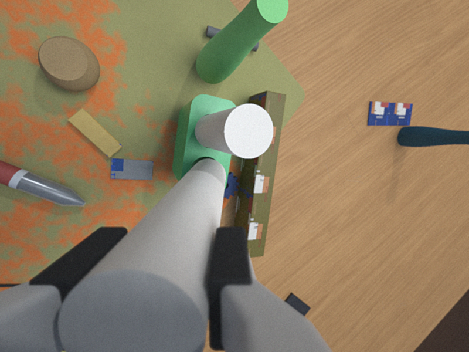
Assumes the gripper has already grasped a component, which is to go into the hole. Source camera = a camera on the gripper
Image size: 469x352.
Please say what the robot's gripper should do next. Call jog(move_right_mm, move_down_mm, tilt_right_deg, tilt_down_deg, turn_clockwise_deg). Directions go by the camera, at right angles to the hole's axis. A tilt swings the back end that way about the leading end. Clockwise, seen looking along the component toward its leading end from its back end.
jog(0.0, 0.0, 20, -1, 0)
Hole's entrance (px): (205, 173)
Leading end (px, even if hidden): (208, 175)
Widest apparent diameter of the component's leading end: 31 px
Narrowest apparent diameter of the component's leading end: 30 px
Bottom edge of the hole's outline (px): (205, 189)
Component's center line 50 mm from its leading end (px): (199, 195)
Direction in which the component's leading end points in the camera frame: [0.00, -0.20, 0.98]
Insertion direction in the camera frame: [-0.35, -0.17, 0.92]
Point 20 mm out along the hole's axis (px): (211, 177)
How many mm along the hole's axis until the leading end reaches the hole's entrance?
Can't tell exactly at this size: roughly 1 to 20 mm. A closer look would help.
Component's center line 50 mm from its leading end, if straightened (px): (230, 192)
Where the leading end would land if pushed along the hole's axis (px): (205, 172)
